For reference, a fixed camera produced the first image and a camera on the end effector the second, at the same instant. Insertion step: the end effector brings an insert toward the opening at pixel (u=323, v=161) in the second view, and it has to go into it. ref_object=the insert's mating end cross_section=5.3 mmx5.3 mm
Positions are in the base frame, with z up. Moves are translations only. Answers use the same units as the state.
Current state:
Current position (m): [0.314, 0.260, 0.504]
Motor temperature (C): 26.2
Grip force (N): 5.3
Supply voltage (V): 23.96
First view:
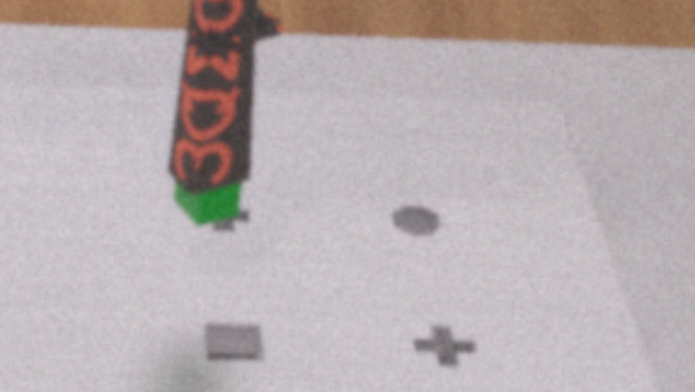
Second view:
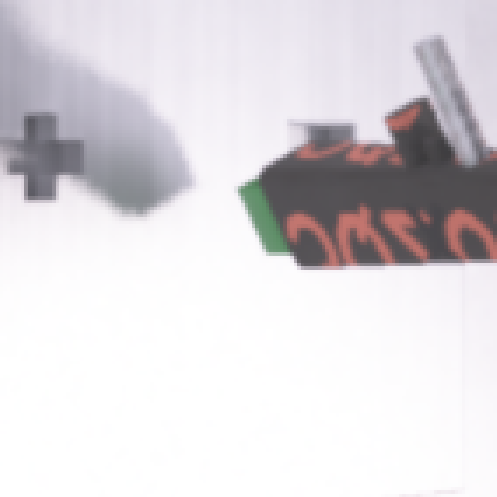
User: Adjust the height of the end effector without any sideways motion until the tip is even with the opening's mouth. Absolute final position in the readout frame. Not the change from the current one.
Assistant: [0.314, 0.260, 0.493]
